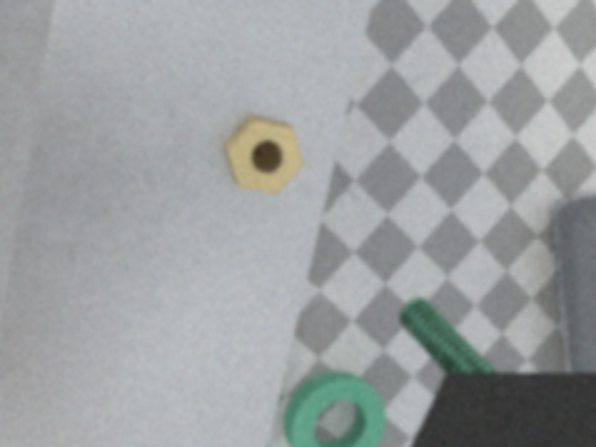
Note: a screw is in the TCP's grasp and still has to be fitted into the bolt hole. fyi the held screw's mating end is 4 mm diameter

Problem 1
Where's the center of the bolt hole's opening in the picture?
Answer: (267, 156)

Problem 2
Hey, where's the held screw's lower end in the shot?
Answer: (413, 312)

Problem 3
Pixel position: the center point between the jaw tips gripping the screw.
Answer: (543, 427)

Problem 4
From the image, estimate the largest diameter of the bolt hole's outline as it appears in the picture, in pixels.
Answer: 34 px

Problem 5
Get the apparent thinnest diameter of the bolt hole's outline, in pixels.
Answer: 32 px

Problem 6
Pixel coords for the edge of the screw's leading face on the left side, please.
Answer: (397, 316)

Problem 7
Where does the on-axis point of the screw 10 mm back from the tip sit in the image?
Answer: (462, 363)

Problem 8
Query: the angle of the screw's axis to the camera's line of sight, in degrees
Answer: 45°

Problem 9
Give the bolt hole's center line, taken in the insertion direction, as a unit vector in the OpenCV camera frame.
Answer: [-0.53, -0.39, 0.75]

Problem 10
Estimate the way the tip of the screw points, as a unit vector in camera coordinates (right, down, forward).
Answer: [-0.56, -0.57, 0.60]

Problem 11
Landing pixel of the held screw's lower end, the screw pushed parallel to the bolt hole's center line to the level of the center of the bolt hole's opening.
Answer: (275, 215)

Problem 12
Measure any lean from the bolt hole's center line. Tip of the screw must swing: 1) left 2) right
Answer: 2

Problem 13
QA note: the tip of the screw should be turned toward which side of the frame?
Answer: Right

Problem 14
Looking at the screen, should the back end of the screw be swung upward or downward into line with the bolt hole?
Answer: upward

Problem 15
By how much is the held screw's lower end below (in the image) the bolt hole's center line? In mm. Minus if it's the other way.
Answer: 7.8

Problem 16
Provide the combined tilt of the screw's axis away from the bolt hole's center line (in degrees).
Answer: 14°
